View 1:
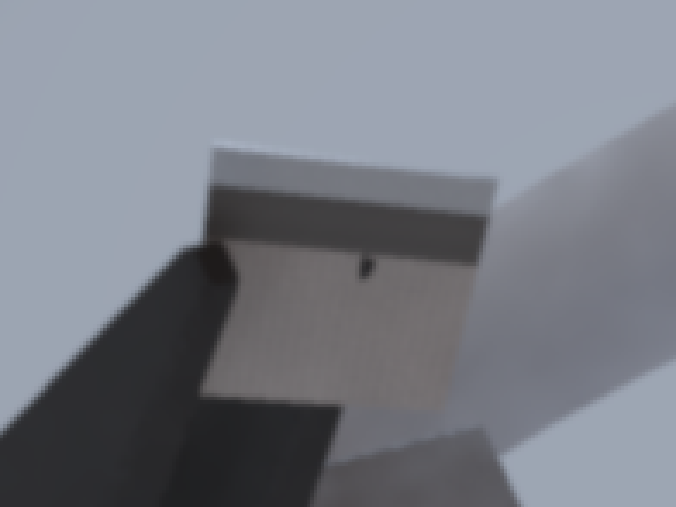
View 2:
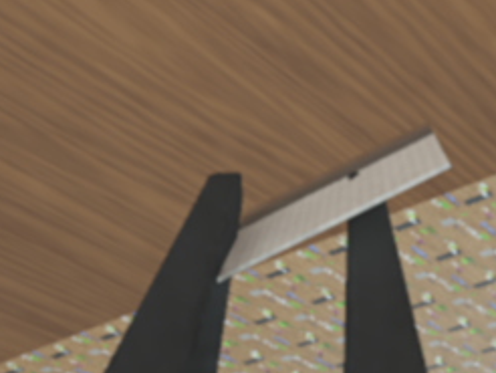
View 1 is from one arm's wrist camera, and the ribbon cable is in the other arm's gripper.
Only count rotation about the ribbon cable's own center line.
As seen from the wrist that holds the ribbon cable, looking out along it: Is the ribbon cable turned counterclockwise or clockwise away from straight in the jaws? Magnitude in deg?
counterclockwise, 26°
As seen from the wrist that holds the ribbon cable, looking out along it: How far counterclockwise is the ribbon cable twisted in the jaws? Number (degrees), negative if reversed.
26
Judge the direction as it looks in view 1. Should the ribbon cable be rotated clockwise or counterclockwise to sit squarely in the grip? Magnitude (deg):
counterclockwise, 26°
